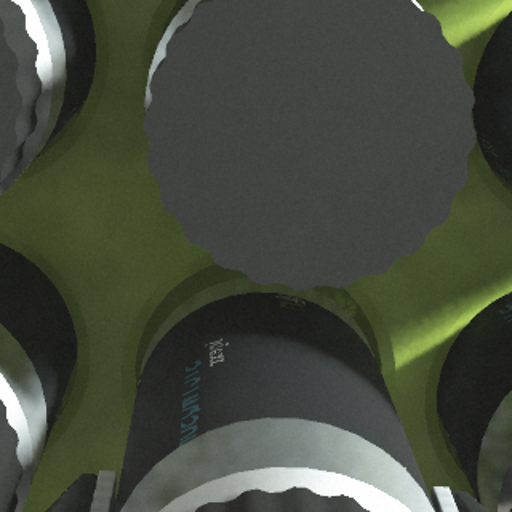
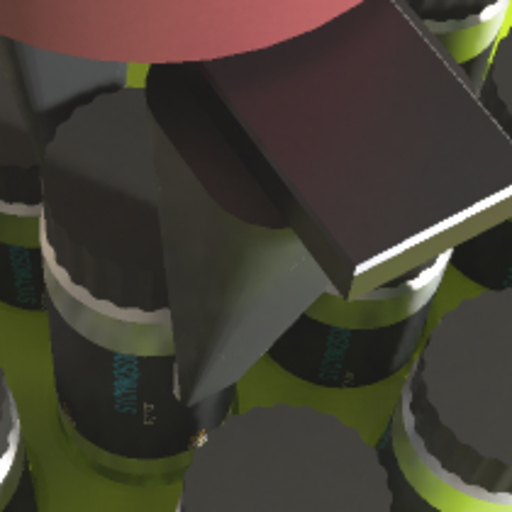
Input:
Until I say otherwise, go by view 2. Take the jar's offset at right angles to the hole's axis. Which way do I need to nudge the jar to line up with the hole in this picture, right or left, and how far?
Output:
Right, 1 mm
